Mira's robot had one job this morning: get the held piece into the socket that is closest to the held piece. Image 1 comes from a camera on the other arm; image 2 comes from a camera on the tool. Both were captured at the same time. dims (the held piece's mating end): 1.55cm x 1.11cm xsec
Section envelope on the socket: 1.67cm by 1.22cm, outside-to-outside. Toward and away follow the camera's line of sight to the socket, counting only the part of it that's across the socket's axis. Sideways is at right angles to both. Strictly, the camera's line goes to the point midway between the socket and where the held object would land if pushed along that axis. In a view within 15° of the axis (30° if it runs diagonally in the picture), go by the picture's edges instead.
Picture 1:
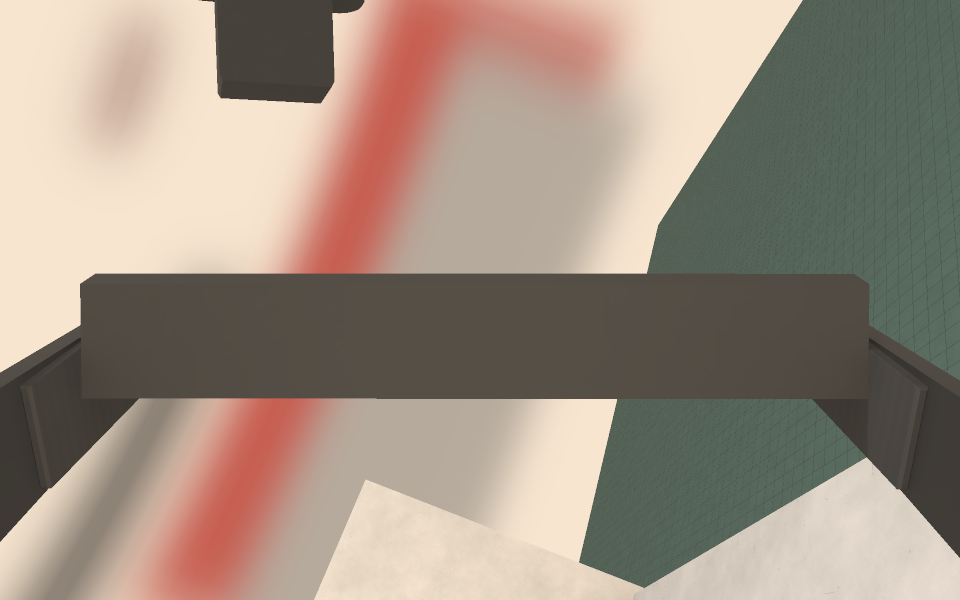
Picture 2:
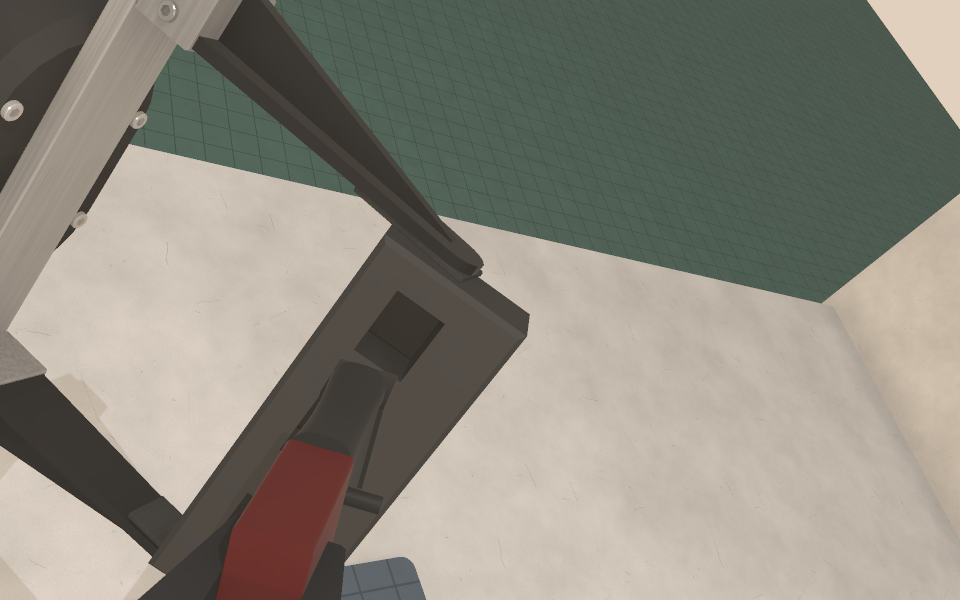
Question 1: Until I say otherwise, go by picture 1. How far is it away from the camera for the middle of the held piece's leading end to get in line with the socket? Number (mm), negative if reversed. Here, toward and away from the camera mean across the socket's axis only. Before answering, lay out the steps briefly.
Picture 1: leading end at [275, 92], socket at [244, 274]
Picture 2: leading end at [360, 402], socket at [399, 336]
Let g be the gap along the axis, d the offset away from picture 1's camera, and s the offset to the right in picture 1
s ≈ 4.5 mm
In picture 1 it looks 26.5 mm out along the axis: 1.0 g - 0.01 d = 26.5
In picture 2 it looks -1.1 mm across the axis (right is positive): 0.99 d + 0.1 s = -1.1
Solving: g = 26.5 mm, d = -1.6 mm
Answer: 1.6

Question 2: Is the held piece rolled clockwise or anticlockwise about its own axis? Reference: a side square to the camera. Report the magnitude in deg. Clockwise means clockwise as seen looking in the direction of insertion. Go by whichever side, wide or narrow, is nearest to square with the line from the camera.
6° anticlockwise

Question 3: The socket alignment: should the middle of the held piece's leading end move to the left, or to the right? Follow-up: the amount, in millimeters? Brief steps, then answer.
Leading end at [275, 92], socket at [244, 274]
Gap along the axis ≈ 26.5 mm
Pushed straight in, it lands at [276, 274]
Its miss has a component of 31.8 px to the right
Scale that way ≈ 7.08 px/mm
Offset = 31.8 / 7.08 = 4.5 mm
Answer: 4.5 mm left

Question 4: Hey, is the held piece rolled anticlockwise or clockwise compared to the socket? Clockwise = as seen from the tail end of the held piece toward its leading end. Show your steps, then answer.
Across its leading end, its midline runs from [221, 89] to [326, 95]
Matched to the socket, that would run from [224, 94] to [325, 91]
So it's rolled about 20° anticlockwise
Answer: anticlockwise
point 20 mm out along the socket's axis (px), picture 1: [243, 137]
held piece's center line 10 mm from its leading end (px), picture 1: [272, 23]
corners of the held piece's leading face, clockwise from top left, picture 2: [342, 359], [396, 375], [377, 445], [324, 429]
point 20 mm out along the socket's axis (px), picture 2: [381, 372]
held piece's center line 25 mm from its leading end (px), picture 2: [331, 461]
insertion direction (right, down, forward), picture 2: [0.09, -0.30, 0.95]
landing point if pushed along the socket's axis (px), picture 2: [385, 352]
